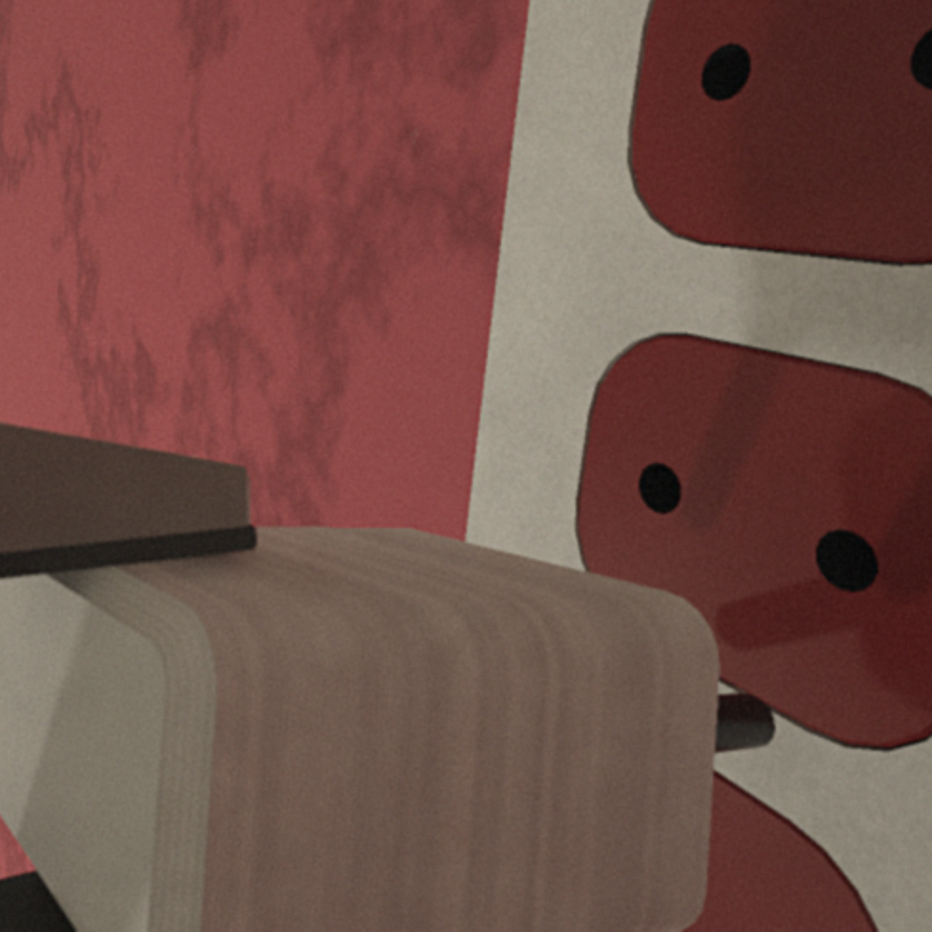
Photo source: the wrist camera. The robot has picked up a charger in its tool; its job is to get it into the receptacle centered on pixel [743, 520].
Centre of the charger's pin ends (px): [651, 684]
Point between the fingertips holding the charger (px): [224, 700]
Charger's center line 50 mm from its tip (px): [165, 722]
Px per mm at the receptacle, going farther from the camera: 9.5
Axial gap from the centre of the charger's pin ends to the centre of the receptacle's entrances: 9.0 mm
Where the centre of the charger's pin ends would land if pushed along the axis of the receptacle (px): [724, 672]
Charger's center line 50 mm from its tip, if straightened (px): [141, 769]

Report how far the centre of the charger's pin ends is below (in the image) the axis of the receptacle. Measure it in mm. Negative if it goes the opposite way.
13.2

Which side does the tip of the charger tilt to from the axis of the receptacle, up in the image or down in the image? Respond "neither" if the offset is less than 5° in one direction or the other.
neither

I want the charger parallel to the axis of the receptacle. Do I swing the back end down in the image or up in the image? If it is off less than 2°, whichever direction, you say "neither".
Down

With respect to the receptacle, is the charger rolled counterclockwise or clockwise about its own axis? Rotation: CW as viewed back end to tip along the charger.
Counterclockwise

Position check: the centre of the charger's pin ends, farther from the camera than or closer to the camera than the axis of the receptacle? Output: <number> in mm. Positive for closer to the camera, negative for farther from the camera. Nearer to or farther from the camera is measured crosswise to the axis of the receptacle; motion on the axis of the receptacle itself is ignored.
-7.0

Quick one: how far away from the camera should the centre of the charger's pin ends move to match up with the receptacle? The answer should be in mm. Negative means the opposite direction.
-7.0

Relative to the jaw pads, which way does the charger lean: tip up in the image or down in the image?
Down

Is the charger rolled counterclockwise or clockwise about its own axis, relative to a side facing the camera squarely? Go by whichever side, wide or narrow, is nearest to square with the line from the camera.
Clockwise

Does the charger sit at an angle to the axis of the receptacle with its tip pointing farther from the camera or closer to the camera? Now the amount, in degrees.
Farther, 6°
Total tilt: 7°
